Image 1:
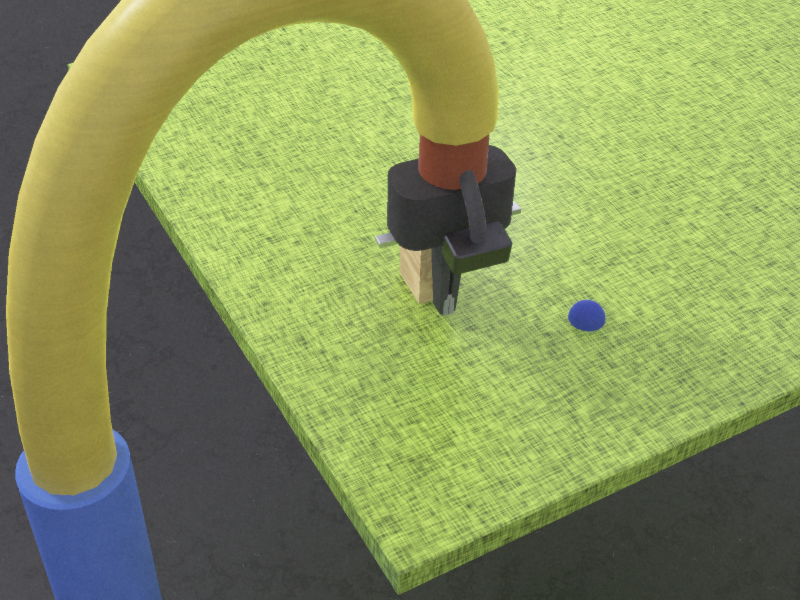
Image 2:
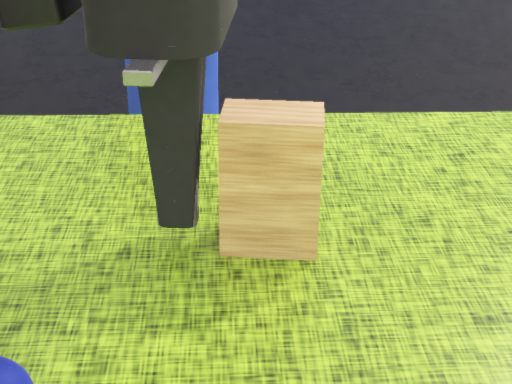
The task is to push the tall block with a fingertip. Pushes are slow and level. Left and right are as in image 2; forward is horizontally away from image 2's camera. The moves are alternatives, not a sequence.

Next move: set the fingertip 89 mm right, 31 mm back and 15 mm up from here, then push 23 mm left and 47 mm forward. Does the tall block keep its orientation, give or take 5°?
No.

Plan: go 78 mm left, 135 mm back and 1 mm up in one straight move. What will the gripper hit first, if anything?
The dome

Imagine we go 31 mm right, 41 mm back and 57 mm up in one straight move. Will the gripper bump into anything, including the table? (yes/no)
yes

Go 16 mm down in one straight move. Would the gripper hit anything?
Yes
